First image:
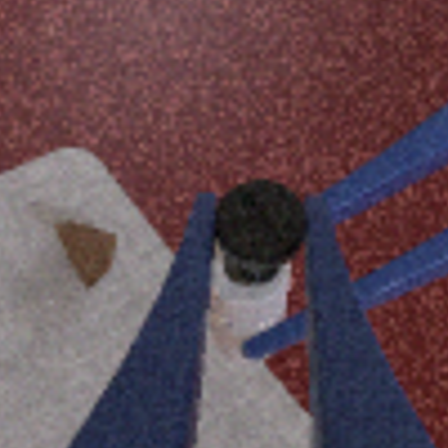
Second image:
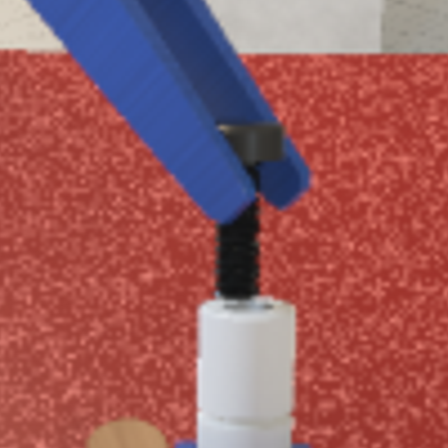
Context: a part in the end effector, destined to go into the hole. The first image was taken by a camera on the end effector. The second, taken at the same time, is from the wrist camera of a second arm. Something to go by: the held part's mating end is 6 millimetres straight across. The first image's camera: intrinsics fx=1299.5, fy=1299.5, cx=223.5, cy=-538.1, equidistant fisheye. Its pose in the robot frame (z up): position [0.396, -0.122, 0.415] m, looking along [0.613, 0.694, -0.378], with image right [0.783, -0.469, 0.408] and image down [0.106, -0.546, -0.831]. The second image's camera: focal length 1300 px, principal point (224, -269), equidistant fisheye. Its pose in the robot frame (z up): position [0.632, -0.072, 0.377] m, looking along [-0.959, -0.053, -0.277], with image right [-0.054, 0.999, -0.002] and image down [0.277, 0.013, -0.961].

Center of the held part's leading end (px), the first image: (259, 265)
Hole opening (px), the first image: (246, 264)
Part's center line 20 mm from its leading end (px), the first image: (260, 224)
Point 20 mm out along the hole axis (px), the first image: (245, 223)
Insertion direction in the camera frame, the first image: [0.02, 0.78, 0.63]
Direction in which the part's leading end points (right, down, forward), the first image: [0.02, 0.78, 0.63]
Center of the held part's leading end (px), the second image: (236, 295)
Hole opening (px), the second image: (247, 306)
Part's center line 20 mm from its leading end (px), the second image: (239, 140)
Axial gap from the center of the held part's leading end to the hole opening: 1.6 mm
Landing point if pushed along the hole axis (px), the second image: (236, 308)
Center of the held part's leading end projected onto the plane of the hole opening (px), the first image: (259, 268)
